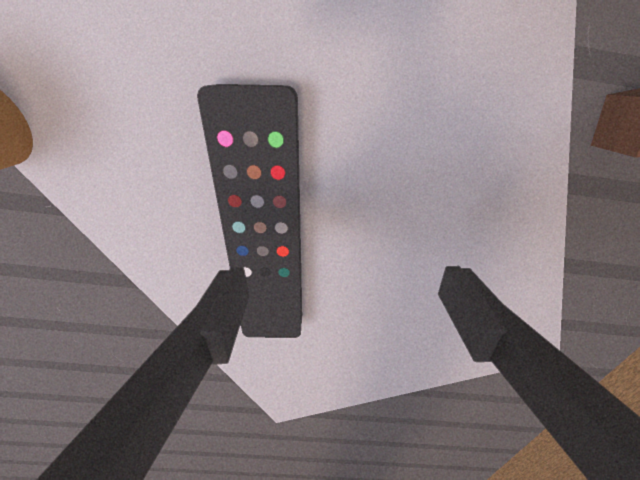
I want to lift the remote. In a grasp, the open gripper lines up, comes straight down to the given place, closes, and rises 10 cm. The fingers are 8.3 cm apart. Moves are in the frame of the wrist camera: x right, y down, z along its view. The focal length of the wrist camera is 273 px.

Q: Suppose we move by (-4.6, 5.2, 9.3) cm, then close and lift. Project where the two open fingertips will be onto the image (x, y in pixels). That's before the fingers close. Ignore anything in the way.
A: (219, 331) and (327, 330)

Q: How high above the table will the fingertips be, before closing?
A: 1.1 cm

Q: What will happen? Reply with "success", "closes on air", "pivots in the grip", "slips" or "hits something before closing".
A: success
